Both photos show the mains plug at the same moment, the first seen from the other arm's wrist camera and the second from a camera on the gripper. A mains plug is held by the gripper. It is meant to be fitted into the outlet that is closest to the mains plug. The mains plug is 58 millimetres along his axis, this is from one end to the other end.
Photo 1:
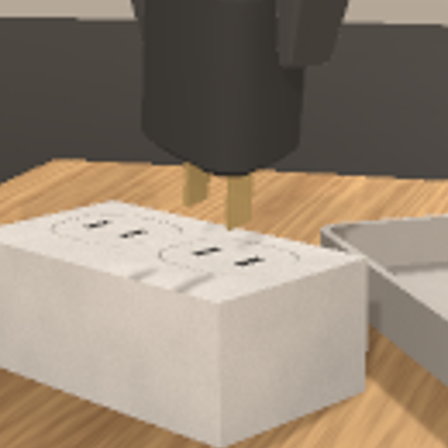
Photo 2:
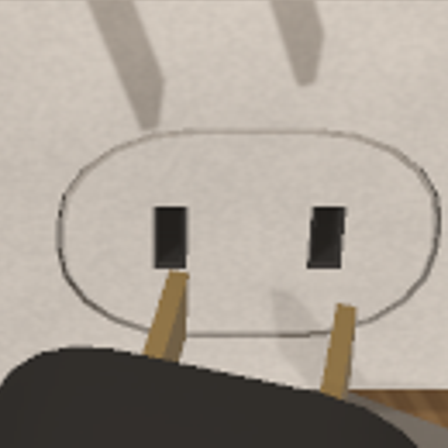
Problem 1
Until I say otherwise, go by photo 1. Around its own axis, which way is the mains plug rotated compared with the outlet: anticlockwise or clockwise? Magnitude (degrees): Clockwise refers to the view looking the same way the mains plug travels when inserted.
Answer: 0.0°
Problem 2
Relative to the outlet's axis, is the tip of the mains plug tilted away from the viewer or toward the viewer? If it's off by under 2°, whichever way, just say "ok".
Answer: away
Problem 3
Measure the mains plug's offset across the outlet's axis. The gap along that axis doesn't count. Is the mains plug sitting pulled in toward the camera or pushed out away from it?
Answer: Pulled in toward the camera, 2.1 mm.
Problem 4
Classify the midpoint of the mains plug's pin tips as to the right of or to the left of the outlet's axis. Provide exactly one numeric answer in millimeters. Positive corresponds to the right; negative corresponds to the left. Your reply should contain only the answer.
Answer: -2.3
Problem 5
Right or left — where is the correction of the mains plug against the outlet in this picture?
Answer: Right
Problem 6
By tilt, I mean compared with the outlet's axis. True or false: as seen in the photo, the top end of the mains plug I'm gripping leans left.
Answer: False
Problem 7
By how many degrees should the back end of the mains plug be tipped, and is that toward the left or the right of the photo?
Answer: 3.2°, toward the left.
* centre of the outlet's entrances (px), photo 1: (227, 256)
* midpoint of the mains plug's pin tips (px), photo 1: (216, 214)
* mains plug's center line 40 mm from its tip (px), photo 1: (224, 42)
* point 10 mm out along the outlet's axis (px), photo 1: (227, 211)
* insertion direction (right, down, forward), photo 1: [0.02, 0.97, 0.25]
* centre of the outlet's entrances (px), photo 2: (248, 238)
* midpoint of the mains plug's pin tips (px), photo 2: (260, 317)
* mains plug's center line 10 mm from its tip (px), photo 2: (236, 418)
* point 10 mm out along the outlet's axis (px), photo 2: (257, 345)
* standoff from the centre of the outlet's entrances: 9.9 mm
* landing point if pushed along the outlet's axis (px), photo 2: (251, 211)
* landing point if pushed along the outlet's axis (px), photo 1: (217, 259)
